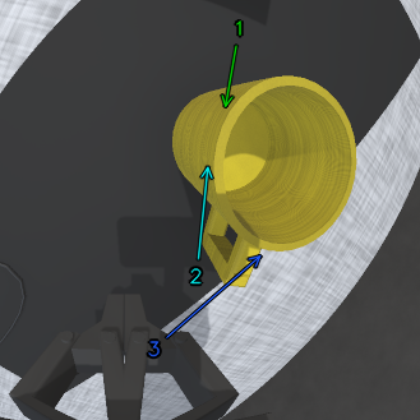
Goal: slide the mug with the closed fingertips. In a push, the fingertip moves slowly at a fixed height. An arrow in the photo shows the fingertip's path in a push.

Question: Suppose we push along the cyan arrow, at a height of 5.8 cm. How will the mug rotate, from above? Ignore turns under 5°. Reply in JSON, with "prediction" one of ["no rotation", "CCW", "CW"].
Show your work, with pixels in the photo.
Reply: The push goes from (198, 259) to (207, 167).
In the photo, it goes mostly up.
The center of mass is at (244, 162). Projected to the push's height, it's at (265, 171).
The push's line passes left of the center of mass.
Pushing up, left of the center of mass, turns it clockwise.
Answer: {"prediction": "CW"}
